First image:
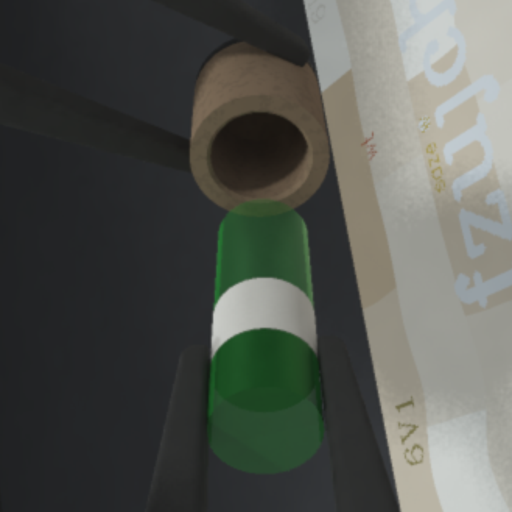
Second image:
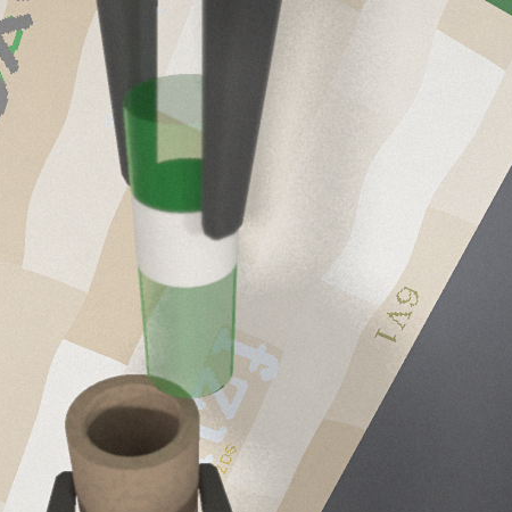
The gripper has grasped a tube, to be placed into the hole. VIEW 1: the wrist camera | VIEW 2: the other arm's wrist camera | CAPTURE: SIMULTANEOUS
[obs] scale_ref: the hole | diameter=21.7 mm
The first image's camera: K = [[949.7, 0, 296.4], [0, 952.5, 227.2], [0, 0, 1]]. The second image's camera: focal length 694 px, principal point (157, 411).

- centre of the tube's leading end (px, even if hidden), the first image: (263, 235)
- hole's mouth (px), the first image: (259, 158)
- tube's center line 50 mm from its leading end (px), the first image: (264, 385)
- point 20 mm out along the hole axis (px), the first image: (262, 208)
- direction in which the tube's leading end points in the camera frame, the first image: [-0.04, -0.53, 0.85]
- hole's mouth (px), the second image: (132, 418)
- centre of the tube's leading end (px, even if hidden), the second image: (190, 370)
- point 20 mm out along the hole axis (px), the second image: (127, 350)
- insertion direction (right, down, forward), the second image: [0.03, 0.71, 0.70]
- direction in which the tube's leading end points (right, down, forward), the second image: [0.05, 0.68, 0.73]
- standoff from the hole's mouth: 6.2 mm
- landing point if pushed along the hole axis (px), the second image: (189, 390)
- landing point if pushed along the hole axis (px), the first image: (262, 219)
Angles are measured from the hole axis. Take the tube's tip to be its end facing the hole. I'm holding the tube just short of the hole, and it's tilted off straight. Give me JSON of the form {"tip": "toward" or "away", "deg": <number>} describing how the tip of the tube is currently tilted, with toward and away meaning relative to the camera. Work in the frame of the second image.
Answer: {"tip": "away", "deg": 2}
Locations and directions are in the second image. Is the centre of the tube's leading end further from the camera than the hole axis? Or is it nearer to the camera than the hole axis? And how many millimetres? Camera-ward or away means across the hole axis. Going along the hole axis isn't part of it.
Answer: further, 8.7 mm
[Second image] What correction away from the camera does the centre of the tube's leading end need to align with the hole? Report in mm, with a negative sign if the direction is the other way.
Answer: -8.7
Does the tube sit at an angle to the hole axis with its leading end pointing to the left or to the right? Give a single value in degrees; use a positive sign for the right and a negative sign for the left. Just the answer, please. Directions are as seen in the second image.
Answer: +1
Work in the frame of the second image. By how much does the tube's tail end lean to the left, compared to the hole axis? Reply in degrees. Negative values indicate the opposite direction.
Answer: +1
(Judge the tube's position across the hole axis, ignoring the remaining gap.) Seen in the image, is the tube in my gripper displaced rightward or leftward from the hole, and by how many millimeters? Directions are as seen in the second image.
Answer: Rightward, 13.5 mm
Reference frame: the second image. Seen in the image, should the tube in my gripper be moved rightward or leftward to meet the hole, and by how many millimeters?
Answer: Leftward, 13.5 mm
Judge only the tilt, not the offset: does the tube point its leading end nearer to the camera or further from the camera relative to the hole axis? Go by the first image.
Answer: further
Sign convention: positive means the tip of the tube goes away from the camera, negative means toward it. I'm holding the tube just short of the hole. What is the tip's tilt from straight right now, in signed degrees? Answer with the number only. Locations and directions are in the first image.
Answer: 2
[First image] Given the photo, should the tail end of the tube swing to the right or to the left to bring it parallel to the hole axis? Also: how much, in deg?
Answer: right, 1°
